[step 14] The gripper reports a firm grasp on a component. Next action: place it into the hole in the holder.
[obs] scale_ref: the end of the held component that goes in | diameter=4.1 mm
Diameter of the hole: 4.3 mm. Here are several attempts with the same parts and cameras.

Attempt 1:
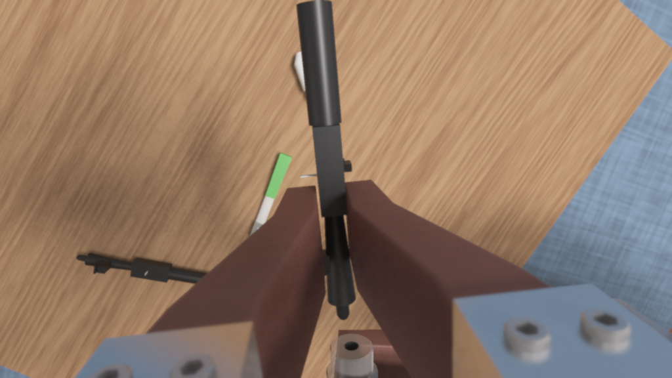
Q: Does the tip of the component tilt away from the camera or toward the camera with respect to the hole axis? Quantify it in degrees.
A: away, 3.3°
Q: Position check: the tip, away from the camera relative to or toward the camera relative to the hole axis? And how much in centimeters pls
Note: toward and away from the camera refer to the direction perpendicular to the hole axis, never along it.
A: toward, 0.02 cm
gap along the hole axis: 1.03 cm

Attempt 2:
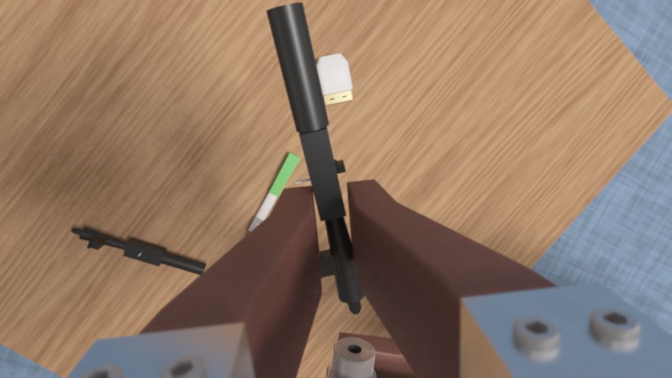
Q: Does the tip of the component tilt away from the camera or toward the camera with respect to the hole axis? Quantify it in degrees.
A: away, 10.8°
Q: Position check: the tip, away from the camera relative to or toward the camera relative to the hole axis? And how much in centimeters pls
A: toward, 0.07 cm
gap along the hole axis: 1.38 cm

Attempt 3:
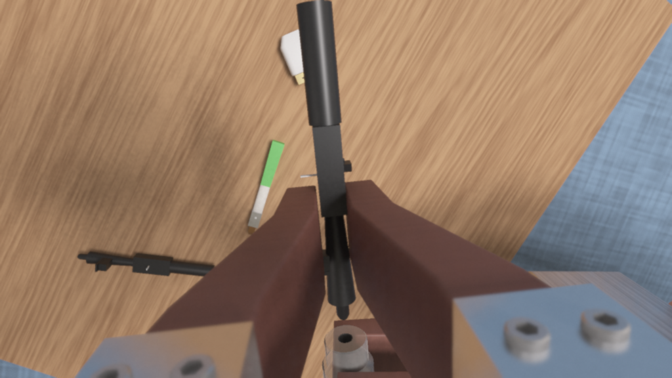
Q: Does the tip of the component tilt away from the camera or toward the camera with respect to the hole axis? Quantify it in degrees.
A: 0.0°
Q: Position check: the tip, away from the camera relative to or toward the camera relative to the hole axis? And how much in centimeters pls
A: 0.00 cm
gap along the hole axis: 0.77 cm
